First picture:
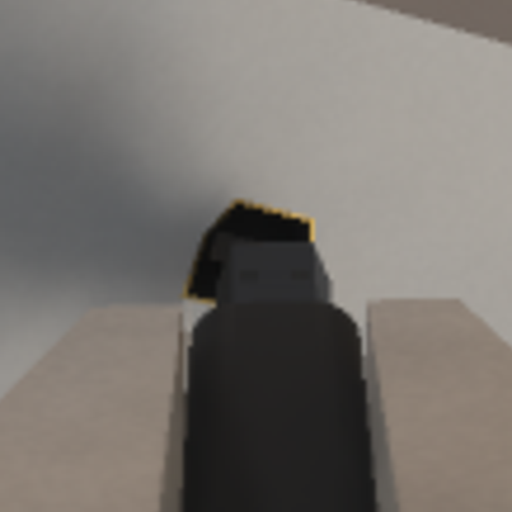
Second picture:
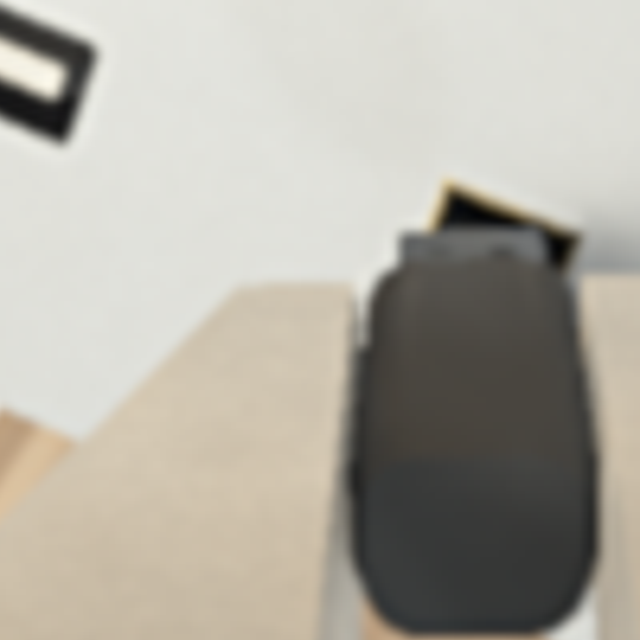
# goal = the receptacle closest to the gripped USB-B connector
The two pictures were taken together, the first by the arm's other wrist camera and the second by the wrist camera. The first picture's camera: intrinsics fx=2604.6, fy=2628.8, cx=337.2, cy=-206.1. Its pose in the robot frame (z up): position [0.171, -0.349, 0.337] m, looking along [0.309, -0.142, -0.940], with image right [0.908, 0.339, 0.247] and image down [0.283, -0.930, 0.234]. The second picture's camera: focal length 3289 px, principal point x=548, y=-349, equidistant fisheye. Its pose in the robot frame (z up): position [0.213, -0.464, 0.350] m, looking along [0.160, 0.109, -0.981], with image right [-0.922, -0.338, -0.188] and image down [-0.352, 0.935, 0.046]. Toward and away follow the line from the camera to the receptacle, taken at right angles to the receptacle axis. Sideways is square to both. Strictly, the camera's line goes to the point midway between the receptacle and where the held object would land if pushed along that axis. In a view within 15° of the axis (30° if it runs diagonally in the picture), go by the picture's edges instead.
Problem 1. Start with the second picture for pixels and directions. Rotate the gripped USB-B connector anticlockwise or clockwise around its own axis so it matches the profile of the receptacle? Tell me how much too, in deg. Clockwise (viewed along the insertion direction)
21° clockwise
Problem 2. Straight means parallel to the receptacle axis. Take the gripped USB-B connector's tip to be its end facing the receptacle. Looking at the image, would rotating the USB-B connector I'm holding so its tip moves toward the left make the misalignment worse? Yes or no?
Yes
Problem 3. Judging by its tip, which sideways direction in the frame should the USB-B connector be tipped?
Right
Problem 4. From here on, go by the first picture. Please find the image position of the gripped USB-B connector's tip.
x=273, y=289
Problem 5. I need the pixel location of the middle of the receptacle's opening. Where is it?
x=255, y=259
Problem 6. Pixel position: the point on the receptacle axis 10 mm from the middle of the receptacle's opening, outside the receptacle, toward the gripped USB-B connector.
x=287, y=318
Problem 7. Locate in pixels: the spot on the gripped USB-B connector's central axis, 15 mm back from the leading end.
x=276, y=388
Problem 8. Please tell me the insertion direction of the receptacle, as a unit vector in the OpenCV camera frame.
[-0.25, -0.23, 0.94]
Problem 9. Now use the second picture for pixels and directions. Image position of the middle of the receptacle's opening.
x=491, y=268
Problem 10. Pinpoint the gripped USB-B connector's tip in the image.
x=470, y=290
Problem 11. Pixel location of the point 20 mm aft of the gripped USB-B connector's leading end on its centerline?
x=472, y=384
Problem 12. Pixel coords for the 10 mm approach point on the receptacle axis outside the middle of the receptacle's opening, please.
x=454, y=308
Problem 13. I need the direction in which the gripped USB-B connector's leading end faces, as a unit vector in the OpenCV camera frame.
[-0.03, -0.05, 1.00]
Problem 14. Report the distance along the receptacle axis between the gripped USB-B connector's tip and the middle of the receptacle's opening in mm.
5.4 mm
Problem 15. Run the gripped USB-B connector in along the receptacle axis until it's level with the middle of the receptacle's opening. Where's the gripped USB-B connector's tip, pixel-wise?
x=490, y=269
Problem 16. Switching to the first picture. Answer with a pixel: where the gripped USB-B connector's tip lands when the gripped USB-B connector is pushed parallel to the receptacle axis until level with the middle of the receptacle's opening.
x=256, y=258
